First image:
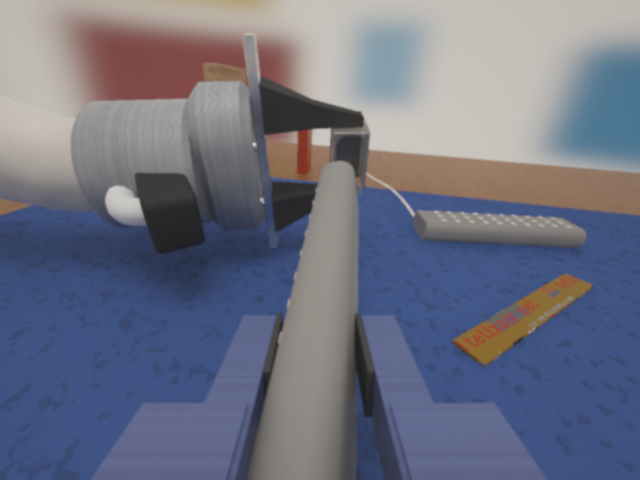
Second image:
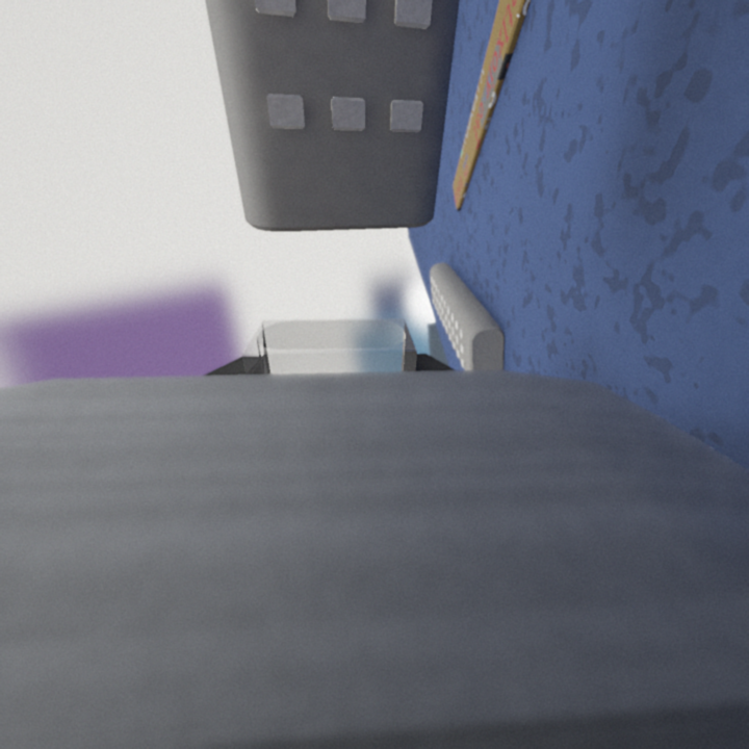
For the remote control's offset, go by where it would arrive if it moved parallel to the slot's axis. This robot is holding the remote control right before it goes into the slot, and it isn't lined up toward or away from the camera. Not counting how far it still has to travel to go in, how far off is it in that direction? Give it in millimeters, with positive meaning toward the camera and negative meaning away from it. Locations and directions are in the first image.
-2.1 mm

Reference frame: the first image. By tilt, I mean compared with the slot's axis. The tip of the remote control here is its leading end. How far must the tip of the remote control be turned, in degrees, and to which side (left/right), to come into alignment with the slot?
6 degrees, left

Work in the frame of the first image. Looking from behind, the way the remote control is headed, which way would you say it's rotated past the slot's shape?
Counterclockwise.

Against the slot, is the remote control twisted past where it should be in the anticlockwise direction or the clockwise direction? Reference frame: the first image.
anticlockwise

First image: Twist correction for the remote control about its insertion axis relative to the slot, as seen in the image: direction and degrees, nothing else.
clockwise 10°

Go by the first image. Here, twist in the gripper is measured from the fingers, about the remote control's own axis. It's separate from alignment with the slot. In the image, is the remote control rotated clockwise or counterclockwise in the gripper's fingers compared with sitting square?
counterclockwise

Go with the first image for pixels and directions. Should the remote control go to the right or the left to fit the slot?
It should go to the right.
